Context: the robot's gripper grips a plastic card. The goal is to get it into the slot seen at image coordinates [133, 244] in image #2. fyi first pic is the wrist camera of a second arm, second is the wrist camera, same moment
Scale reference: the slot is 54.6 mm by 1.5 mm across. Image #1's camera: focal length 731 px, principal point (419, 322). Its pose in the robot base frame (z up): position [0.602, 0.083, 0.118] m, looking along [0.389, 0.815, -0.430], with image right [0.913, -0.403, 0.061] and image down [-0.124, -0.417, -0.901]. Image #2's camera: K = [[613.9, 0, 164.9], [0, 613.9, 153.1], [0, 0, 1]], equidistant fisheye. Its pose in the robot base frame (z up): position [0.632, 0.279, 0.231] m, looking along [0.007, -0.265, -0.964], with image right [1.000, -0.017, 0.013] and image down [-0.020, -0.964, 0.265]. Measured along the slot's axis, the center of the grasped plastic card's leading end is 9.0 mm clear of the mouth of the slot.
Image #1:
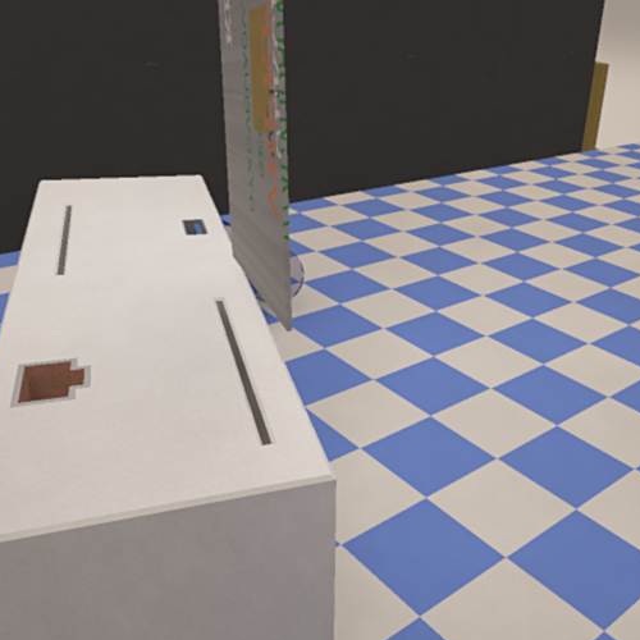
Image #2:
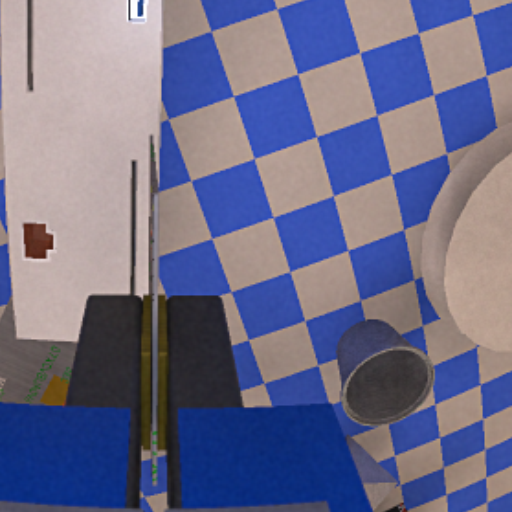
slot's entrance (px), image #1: (238, 358)
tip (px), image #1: (257, 287)
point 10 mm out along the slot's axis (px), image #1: (236, 307)
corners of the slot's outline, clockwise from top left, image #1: (215, 300), (222, 299), (271, 438), (261, 440)
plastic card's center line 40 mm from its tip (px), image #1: (247, 63)
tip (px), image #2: (150, 225)
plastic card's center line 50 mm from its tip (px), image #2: (152, 282)
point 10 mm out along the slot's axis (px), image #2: (132, 257)
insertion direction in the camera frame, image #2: [-0.01, -0.26, 0.96]
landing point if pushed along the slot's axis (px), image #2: (150, 214)
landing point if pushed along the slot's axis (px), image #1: (258, 330)
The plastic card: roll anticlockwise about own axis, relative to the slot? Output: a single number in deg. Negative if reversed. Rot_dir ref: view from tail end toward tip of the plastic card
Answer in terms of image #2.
0.8
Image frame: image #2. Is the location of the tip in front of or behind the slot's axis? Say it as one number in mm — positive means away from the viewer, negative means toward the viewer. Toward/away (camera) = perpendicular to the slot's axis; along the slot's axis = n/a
-10
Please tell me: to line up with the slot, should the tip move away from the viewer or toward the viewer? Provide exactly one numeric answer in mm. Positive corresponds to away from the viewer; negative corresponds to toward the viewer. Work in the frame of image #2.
10
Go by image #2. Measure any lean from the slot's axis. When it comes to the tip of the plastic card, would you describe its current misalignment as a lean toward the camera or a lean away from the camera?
Away
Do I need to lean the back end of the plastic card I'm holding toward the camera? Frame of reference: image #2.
No.
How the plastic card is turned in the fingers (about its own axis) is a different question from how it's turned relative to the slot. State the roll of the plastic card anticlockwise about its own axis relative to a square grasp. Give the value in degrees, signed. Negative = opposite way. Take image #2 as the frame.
0.1
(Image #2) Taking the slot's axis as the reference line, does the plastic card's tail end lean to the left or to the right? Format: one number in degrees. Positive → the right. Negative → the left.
0.6
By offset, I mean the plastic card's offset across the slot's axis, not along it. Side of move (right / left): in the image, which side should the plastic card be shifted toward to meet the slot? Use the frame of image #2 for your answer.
Left
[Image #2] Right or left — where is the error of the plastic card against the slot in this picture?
Right
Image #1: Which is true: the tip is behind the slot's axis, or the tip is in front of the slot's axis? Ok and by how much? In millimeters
behind, 11 mm
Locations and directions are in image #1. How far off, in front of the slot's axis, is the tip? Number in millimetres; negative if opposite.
-11
